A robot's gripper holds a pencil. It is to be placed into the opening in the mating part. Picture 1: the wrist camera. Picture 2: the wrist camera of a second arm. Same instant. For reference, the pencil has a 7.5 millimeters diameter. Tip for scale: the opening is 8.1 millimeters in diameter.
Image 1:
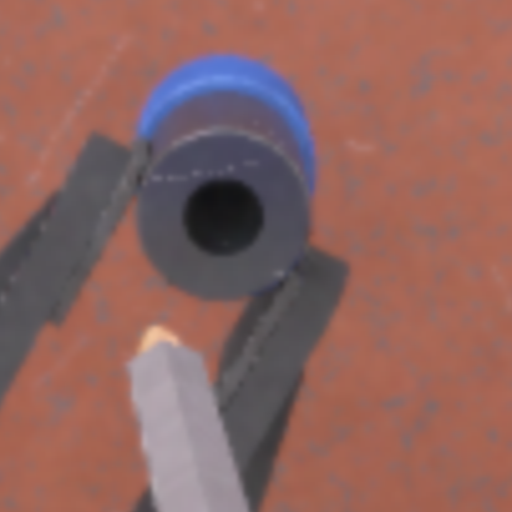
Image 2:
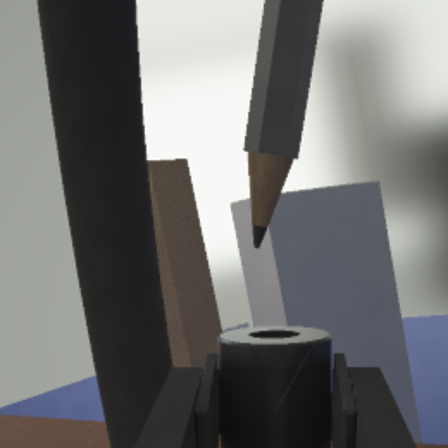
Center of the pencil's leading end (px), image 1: [153, 325]
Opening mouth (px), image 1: [223, 217]
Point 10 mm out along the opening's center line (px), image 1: [223, 238]
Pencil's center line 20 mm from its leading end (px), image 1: [175, 410]
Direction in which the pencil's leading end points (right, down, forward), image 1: [-0.13, -0.43, 0.89]
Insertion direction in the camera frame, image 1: [0.00, -0.31, 0.95]
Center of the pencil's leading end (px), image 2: [256, 248]
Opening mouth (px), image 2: [274, 334]
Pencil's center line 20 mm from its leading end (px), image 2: [279, 98]
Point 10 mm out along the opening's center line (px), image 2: [273, 270]
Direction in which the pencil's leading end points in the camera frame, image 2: [-0.16, 0.97, 0.20]
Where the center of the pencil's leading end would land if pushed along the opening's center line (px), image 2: [258, 345]
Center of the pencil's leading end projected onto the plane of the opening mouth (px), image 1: [157, 291]

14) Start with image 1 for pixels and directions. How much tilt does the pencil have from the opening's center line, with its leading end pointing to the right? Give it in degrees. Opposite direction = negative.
-7

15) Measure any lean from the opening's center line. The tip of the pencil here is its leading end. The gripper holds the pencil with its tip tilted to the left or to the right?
The tip is tilted to the left.

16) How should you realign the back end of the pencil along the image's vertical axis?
Tilt it up

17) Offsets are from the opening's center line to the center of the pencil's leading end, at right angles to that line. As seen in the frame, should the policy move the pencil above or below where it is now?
Above

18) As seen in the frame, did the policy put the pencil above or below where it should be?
Below

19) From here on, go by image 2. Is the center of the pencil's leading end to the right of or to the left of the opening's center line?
Left

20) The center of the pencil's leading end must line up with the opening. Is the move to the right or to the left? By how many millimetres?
2.4 mm right
